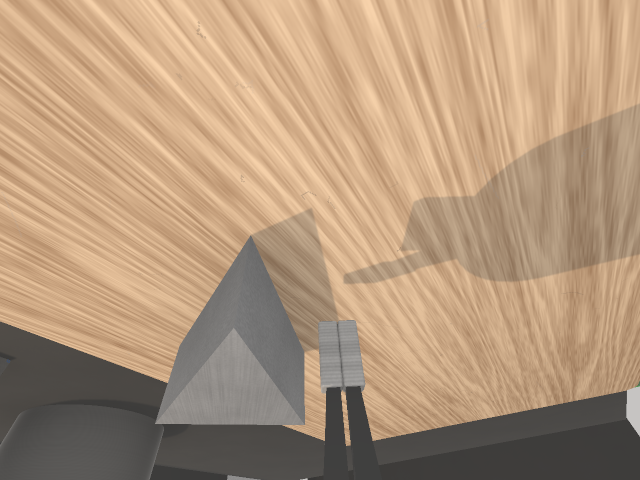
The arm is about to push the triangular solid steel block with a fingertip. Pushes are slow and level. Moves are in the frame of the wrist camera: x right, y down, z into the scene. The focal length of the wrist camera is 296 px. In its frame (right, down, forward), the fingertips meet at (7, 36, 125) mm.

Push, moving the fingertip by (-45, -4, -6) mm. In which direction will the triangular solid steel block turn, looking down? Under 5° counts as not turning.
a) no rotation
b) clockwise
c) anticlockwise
c

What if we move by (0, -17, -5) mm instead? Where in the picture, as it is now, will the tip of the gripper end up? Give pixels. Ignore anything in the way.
(337, 286)

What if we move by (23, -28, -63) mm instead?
(465, 277)

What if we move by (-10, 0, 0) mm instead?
(313, 324)

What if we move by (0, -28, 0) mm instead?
(336, 259)

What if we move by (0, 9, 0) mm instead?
(336, 346)
